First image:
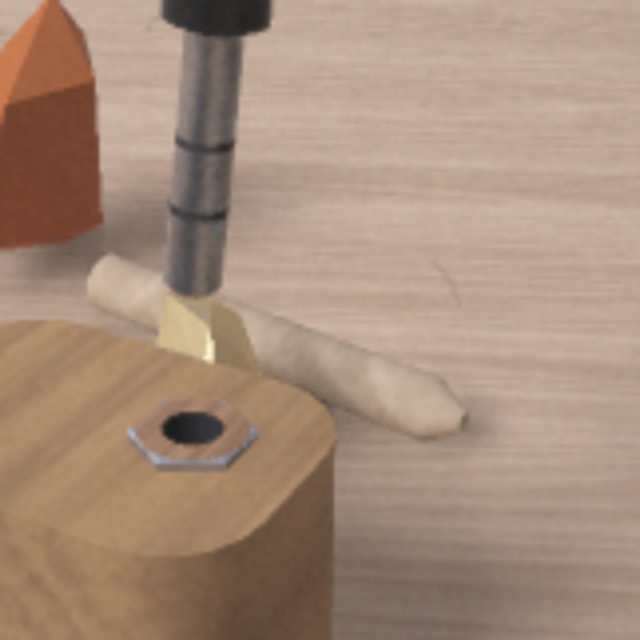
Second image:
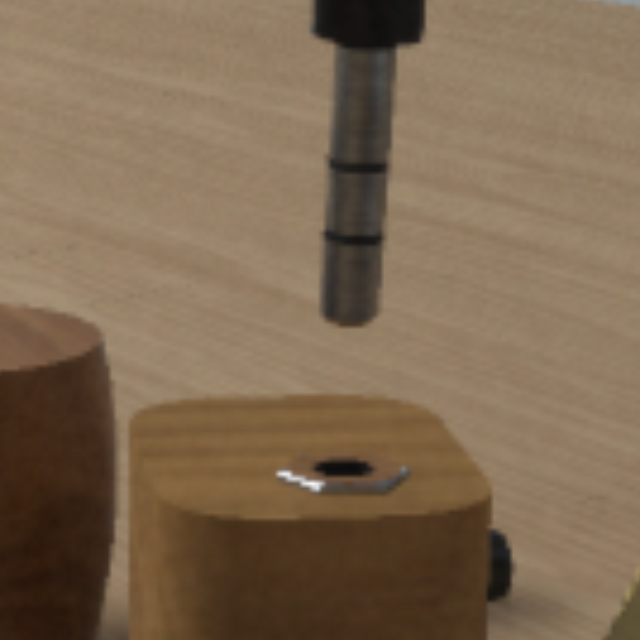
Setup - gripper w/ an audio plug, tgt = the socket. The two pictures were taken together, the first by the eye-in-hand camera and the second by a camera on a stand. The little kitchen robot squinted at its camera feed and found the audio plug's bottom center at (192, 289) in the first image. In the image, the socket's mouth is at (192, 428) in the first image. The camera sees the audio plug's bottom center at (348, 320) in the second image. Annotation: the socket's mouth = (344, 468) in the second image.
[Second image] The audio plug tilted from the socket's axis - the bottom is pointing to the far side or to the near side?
Far side

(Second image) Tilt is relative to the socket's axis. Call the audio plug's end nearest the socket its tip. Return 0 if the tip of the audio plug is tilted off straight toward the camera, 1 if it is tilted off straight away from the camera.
1

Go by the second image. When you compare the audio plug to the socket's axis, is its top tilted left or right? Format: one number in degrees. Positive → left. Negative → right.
-2.4

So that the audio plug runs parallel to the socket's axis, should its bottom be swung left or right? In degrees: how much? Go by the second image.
2.4 degrees right

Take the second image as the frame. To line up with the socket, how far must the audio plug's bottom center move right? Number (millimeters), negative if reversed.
-0.1
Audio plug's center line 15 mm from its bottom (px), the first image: (203, 156)
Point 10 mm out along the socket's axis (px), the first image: (192, 342)
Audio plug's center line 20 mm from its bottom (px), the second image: (360, 132)
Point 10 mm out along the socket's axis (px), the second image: (346, 377)
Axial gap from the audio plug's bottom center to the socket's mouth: 16.0 mm
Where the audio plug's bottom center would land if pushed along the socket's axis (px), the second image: (345, 468)
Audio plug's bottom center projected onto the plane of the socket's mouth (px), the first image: (192, 427)
